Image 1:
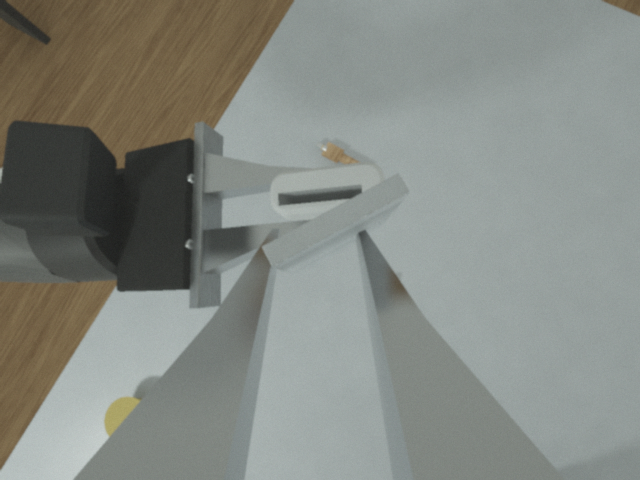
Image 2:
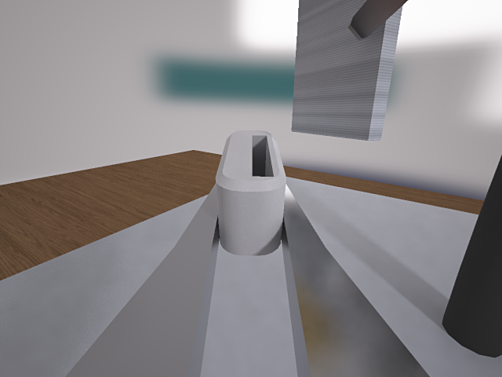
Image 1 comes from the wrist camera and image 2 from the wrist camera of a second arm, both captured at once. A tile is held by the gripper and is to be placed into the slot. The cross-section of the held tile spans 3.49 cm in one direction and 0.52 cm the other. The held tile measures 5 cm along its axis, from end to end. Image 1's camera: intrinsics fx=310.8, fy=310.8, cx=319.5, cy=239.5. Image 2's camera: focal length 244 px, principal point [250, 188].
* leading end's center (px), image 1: [333, 248]
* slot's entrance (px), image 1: [318, 195]
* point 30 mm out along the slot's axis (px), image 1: [296, 168]
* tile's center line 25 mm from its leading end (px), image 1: [334, 237]
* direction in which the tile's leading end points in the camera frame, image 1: [0.03, 0.15, 0.99]
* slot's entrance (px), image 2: [260, 152]
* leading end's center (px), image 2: [328, 135]
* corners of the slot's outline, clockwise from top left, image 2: [252, 135], [266, 135], [273, 176], [252, 176]
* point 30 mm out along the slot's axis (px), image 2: [264, 42]
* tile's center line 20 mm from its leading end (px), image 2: [335, 68]
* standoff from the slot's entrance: 4 mm
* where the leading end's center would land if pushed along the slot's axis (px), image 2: [326, 146]
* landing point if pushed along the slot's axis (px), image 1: [335, 249]
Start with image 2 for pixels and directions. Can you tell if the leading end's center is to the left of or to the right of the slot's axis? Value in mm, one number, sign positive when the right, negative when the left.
21
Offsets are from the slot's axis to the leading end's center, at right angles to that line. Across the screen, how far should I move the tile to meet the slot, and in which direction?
21 mm to the left
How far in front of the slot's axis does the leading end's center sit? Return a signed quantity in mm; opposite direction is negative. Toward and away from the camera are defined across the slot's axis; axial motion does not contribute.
-10
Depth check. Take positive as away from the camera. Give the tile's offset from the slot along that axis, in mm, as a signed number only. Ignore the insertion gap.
+10
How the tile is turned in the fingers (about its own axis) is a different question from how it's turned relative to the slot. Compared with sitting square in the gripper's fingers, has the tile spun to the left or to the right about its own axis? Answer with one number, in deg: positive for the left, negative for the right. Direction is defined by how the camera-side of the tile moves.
-28
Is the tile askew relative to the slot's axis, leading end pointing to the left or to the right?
right
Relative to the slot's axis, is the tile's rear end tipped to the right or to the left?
left
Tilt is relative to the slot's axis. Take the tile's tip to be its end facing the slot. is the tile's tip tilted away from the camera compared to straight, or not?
no
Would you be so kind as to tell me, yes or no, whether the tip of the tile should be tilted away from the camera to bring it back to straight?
Yes
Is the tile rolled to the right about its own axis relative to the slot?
yes
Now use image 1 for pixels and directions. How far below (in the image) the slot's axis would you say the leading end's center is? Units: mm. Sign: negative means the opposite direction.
22
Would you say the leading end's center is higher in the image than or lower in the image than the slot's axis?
lower
